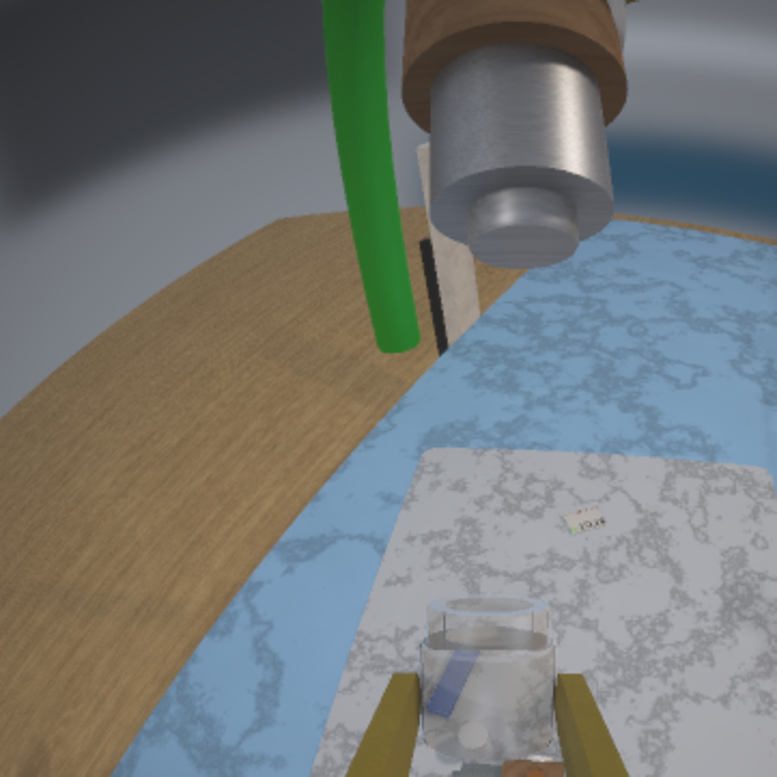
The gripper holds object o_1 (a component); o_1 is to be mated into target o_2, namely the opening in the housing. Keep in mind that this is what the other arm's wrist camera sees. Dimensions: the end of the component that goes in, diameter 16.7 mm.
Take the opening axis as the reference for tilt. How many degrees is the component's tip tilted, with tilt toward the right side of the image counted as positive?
2°
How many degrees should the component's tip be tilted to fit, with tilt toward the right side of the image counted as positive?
-2°
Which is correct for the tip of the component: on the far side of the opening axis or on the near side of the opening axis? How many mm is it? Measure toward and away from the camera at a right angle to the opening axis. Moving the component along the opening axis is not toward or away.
Hard to tell from this view: probably between 38.0 mm to the near side and 27.0 mm to the near side. A closer look or another angle would help.
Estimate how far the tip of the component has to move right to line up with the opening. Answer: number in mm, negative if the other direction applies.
-5.7
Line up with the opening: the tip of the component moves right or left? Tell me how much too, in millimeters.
5.7 mm left
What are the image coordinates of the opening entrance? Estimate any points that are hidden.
[488, 604]
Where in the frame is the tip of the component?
[523, 248]
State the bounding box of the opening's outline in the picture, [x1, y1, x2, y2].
[443, 597, 533, 612]
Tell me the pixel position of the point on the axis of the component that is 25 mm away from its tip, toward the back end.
[516, 123]
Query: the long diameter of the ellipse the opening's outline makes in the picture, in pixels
90
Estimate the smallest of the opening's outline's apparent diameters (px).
16
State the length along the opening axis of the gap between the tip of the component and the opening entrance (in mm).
58.9
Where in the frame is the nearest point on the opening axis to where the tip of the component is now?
[489, 308]
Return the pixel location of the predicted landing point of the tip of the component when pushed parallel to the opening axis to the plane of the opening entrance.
[521, 639]
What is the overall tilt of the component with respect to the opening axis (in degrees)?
2
